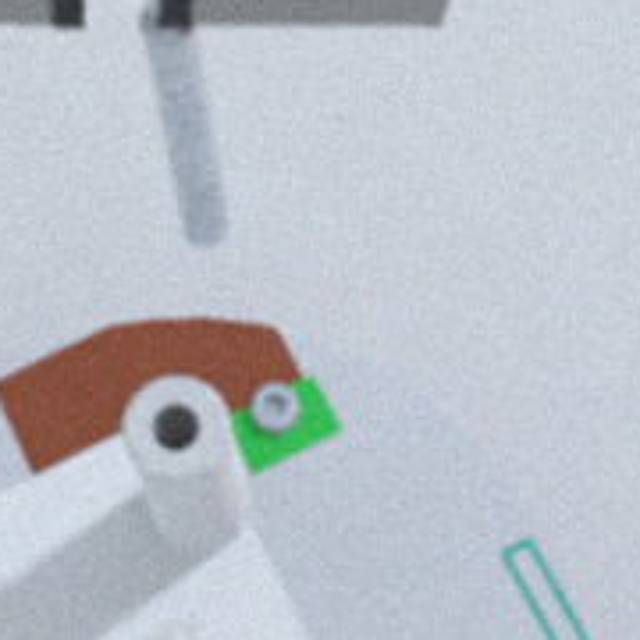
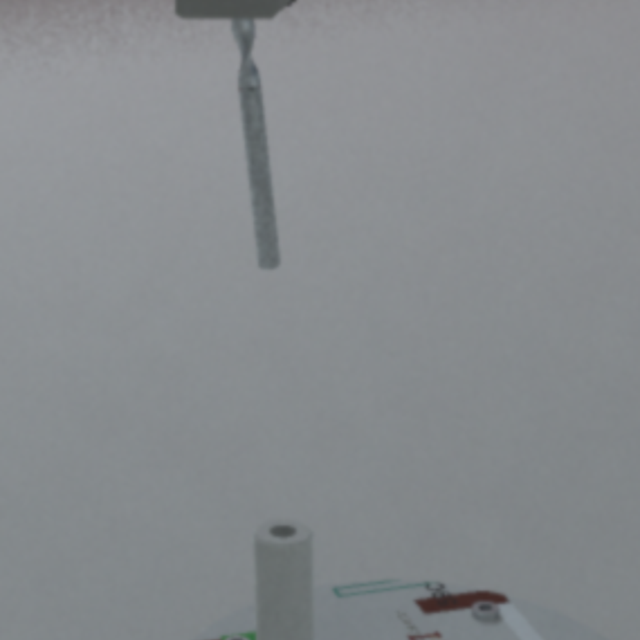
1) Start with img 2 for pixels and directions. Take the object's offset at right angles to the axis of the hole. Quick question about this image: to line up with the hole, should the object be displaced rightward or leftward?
It should be displaced rightward.
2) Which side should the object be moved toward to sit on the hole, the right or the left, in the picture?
right
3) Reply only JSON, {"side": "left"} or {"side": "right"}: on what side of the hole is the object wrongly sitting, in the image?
{"side": "left"}
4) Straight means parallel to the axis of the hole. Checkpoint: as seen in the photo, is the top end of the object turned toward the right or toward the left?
left
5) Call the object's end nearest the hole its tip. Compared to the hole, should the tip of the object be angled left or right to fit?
Left.
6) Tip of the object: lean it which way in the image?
Left
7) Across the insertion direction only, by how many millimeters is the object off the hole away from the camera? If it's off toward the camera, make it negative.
+6.0 mm
